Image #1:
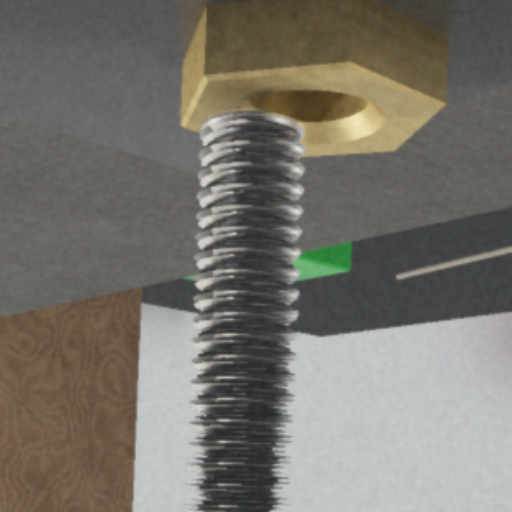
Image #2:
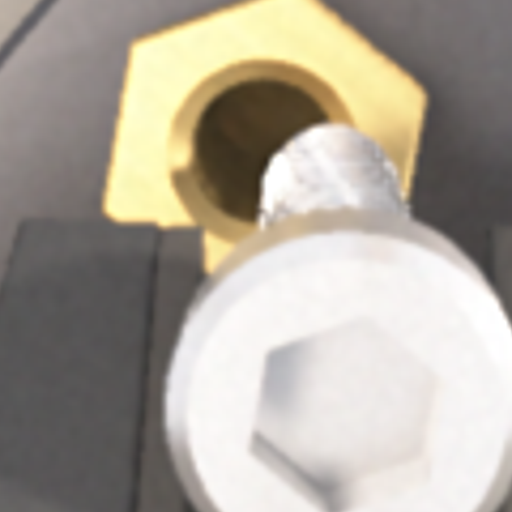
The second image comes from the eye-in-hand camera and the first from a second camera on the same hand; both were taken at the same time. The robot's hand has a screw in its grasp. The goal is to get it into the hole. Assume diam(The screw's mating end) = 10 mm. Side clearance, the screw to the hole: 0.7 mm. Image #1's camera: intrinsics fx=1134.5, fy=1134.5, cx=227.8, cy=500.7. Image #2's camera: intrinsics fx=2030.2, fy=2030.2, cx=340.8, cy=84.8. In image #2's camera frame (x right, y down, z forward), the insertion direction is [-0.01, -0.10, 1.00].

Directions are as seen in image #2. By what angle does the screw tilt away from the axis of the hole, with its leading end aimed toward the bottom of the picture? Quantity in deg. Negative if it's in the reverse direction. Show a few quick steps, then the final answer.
Leading end at (333, 189)
50 mm back along its center line: (342, 335)
If it were straight, that would be at (342, 335)
The difference has a component of 0.0 px toward the top of the picture
At about 19.65 px/mm, that's 0.0 / 19.65 = 0.0 mm
Its rear end leans asin(0.0 / 50) = 0° that way
Answer: 0
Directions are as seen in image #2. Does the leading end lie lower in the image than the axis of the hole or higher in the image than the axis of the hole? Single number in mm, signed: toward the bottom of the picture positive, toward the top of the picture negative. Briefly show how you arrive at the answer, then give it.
Leading end at (333, 189), hole at (263, 154)
Gap along the axis ≈ 1.7 mm
Pushed straight in, it lands at (333, 186)
Its miss has a component of 31.7 px toward the bottom of the picture
Scale that way ≈ 13.16 px/mm
Offset = 31.7 / 13.16 = 2.4 mm
Answer: +2.4
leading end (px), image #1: (253, 125)
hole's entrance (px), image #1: (308, 118)
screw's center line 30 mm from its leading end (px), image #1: (240, 448)
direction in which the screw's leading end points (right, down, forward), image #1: [0.04, -1.00, 0.01]
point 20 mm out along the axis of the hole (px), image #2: (255, 194)
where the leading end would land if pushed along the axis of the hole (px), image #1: (253, 107)
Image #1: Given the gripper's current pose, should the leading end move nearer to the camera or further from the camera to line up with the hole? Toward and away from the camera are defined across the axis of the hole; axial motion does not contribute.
further
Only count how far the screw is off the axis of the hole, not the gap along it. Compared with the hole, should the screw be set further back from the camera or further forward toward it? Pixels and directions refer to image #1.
Further back
